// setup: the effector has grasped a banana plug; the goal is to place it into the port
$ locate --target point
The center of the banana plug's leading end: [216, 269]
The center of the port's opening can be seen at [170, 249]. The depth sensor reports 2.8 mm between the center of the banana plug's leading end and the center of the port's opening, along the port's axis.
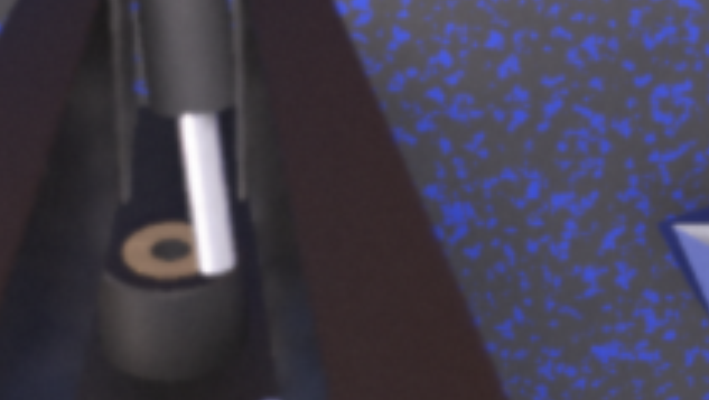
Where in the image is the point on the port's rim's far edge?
[170, 238]

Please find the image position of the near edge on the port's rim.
[171, 262]

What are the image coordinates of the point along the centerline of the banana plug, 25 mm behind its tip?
[186, 34]

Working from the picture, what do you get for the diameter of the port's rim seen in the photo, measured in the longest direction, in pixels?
43 px

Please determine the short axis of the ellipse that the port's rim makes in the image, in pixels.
24 px

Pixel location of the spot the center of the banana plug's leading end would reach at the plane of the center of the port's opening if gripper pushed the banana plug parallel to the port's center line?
[217, 293]

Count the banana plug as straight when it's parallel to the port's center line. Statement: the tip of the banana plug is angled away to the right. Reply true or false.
true

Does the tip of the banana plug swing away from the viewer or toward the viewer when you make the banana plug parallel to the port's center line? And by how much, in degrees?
away, 11 degrees

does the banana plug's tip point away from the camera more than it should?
no

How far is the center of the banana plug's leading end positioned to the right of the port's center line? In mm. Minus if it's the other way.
5

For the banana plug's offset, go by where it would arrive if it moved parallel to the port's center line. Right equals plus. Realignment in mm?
-5 mm

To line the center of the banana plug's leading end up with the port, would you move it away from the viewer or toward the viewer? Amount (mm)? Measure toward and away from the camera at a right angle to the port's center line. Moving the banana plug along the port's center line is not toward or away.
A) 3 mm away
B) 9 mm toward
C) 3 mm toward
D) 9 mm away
D
